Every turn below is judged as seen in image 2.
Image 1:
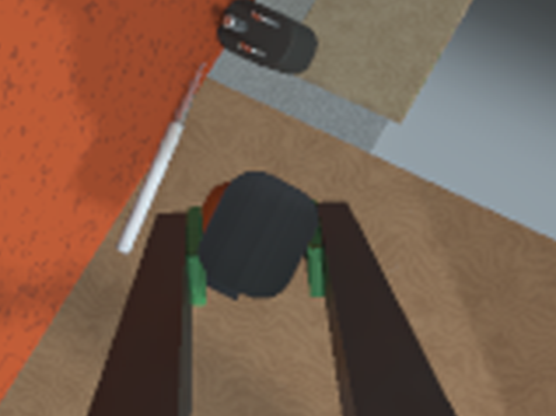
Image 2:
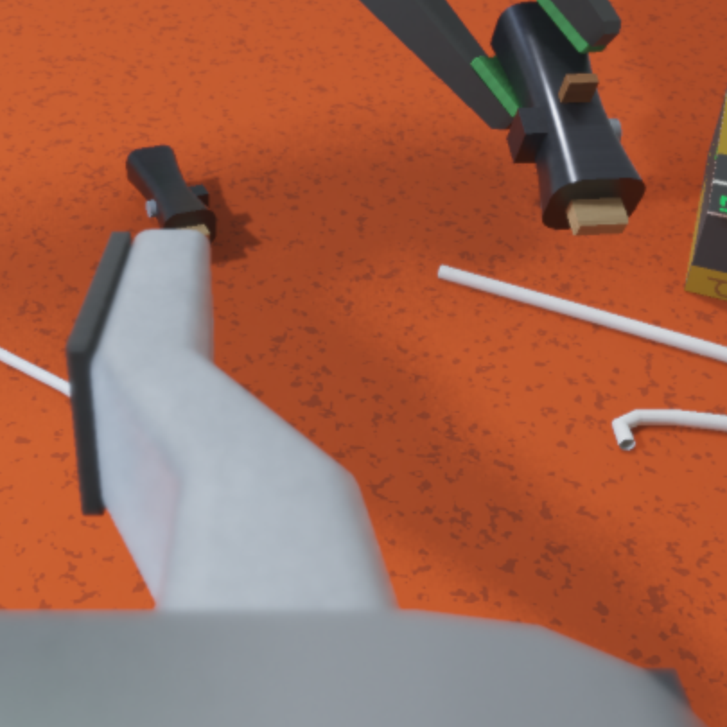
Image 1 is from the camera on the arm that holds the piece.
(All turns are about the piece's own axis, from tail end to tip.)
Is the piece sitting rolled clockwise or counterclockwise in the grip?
Counterclockwise
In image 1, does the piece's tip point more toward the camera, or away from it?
Away
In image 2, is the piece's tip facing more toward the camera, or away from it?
Toward
